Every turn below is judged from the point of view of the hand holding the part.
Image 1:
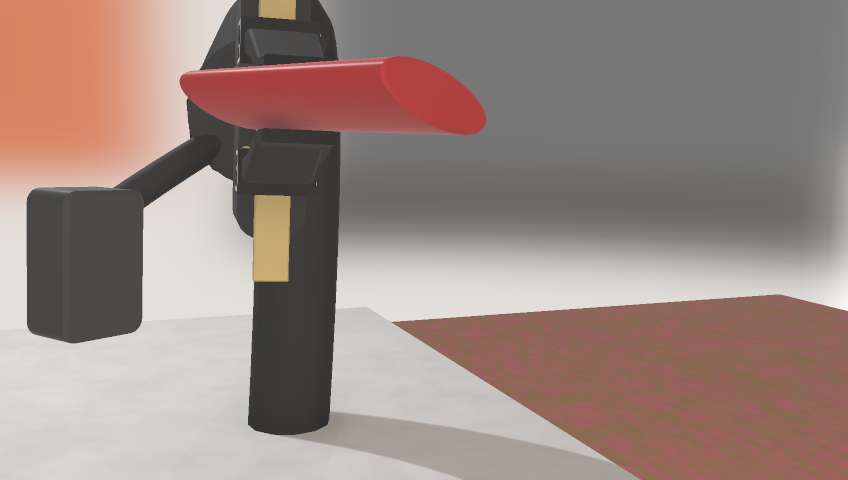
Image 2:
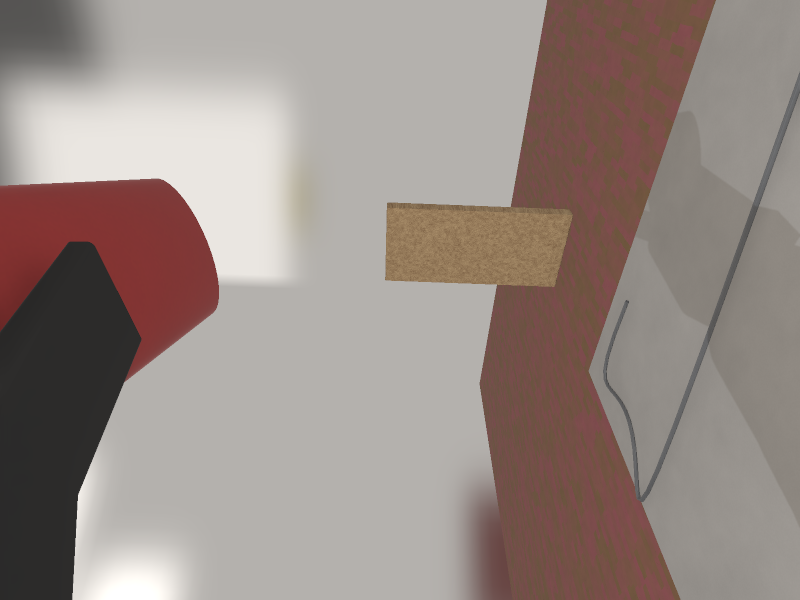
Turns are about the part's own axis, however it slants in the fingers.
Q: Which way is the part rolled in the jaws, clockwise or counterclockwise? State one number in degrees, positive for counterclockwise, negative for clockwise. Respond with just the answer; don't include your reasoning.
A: 17
